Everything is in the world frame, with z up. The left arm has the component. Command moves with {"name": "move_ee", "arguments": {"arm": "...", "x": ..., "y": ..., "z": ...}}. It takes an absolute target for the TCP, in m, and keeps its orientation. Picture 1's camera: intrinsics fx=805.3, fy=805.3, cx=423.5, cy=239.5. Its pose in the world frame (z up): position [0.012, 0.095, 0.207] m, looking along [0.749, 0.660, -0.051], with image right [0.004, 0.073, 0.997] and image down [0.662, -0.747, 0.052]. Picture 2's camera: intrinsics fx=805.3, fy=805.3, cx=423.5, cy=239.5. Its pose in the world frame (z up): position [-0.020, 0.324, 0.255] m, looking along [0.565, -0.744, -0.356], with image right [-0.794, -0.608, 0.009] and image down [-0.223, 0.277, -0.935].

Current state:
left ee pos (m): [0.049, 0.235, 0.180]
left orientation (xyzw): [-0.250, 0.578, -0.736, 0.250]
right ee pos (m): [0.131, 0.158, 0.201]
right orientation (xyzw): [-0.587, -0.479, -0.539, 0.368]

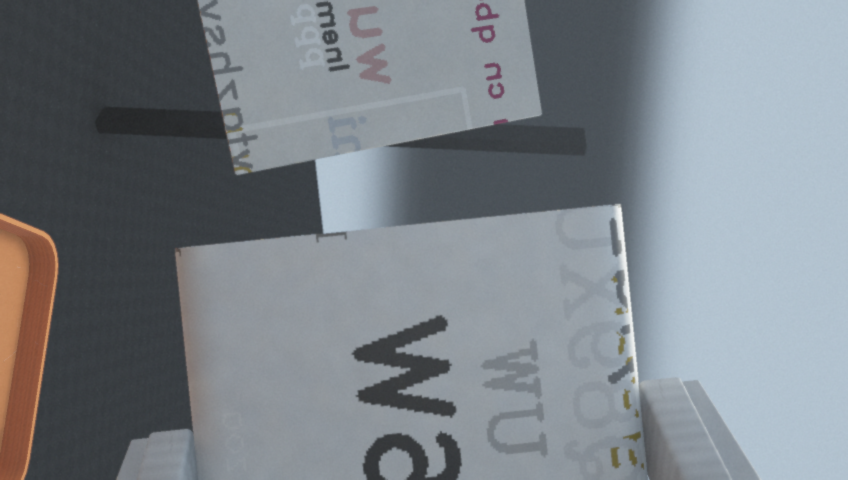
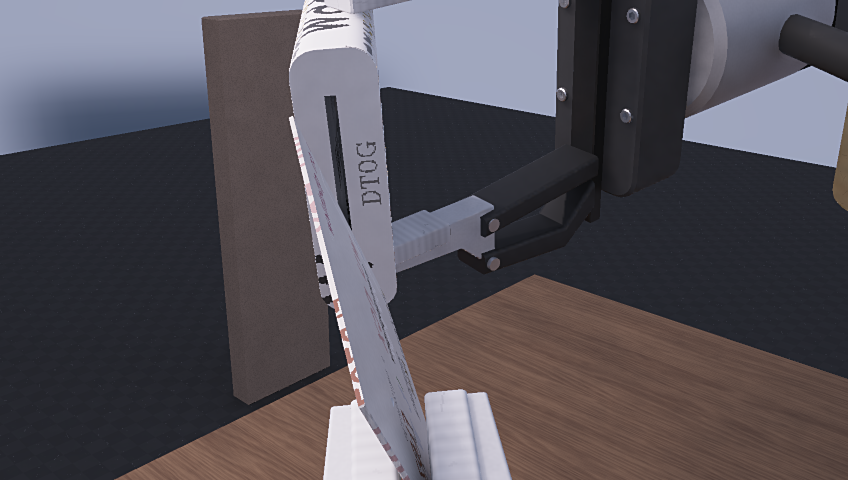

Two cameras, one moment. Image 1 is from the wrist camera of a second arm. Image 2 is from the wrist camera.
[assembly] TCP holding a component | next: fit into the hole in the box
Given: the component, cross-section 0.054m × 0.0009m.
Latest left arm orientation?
[-0.250, 0.578, -0.736, 0.250]

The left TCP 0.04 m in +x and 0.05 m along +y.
{"name": "move_ee", "arguments": {"arm": "left", "x": 0.089, "y": 0.285, "z": 0.180}}
